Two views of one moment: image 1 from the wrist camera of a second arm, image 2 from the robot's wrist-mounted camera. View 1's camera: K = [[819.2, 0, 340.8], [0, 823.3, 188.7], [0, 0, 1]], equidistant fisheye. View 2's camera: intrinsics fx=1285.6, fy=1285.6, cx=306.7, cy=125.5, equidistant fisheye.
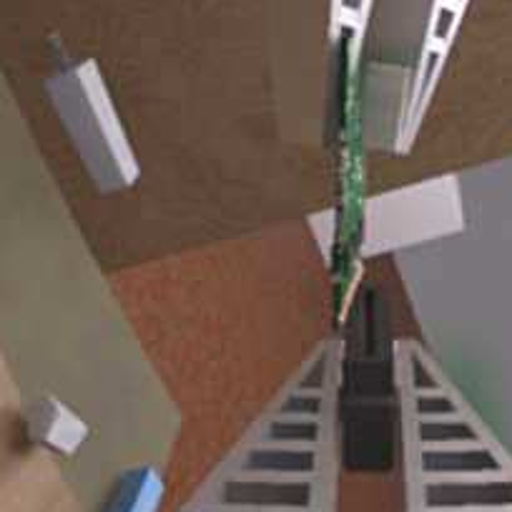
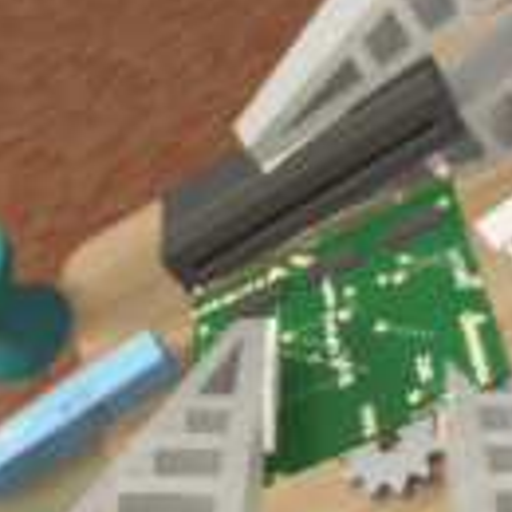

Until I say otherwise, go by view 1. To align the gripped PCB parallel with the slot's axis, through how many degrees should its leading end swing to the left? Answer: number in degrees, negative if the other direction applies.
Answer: -2
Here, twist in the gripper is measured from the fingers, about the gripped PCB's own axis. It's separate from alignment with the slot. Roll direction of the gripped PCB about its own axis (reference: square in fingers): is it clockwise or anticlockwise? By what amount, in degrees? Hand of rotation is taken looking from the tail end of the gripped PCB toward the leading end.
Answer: Anticlockwise, 27°
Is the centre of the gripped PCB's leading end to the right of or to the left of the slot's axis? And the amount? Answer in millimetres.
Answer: Left, 4.4 mm
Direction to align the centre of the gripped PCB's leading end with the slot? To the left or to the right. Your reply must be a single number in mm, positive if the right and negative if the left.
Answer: 4.4
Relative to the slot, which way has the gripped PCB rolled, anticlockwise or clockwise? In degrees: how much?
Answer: Clockwise, 5°
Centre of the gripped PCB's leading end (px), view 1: (348,298)
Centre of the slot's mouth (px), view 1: (368,317)
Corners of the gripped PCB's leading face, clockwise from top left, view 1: (355,273), (361,273), (339,329), (331,329)
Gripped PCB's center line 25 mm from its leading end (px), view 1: (352,184)
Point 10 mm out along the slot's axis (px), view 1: (368,272)
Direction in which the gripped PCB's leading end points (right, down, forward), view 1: [-0.03, 0.99, 0.13]
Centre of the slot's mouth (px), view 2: (311,198)
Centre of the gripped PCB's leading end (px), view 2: (319,233)
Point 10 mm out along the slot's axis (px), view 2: (317,230)
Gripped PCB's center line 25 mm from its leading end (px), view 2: (330,319)
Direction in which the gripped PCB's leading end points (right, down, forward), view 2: [-0.06, -0.45, 0.89]
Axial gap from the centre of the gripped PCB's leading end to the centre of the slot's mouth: 3.8 mm
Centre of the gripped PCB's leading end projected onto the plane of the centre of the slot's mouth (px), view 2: (317,221)
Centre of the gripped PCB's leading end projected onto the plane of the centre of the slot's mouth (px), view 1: (348,314)
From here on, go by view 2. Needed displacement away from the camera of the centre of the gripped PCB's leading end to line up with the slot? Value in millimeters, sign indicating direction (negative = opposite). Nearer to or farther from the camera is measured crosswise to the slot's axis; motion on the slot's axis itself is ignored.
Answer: -4.7
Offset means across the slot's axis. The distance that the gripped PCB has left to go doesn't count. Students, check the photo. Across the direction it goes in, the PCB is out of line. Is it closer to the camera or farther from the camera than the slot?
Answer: Farther
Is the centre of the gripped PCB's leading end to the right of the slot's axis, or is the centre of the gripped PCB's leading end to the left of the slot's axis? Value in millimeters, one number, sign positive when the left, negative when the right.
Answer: -0.2
